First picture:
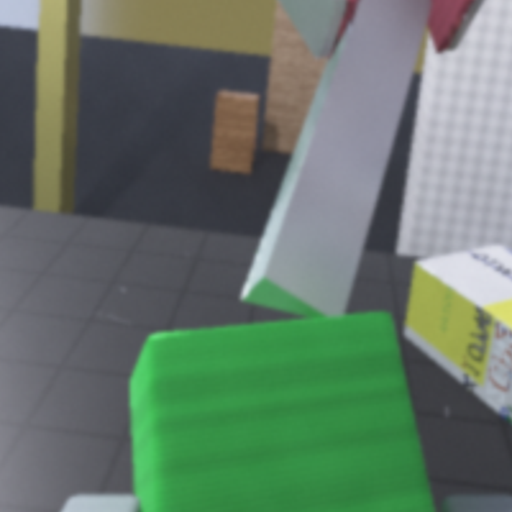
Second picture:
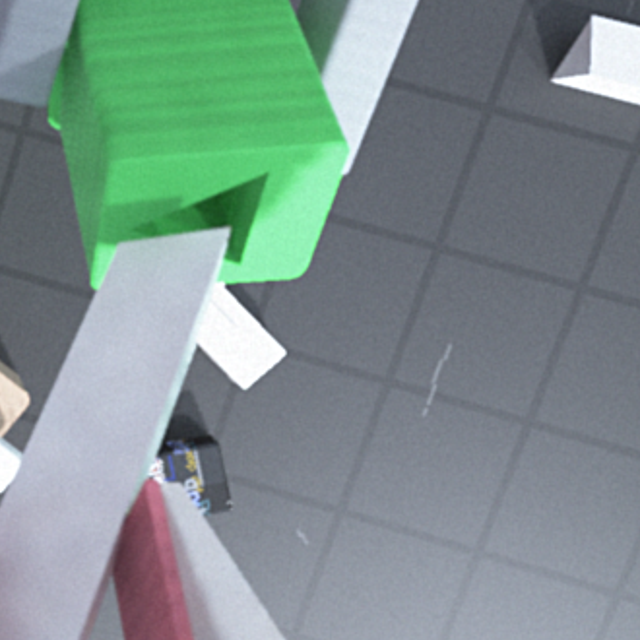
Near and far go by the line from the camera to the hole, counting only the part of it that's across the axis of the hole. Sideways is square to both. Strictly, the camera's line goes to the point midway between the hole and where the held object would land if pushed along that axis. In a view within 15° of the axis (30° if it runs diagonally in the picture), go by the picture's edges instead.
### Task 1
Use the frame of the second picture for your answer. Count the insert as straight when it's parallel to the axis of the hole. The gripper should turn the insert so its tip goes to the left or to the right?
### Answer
So the tip goes to the left.
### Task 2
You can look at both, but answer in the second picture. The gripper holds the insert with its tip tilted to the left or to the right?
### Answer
The tip is tilted to the right.
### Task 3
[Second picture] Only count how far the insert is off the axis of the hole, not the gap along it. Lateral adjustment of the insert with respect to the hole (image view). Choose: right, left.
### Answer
Right
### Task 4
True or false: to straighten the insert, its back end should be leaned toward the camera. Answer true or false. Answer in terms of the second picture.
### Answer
false
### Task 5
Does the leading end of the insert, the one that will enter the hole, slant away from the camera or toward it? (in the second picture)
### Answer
away
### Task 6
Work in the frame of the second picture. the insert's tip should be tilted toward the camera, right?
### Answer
yes
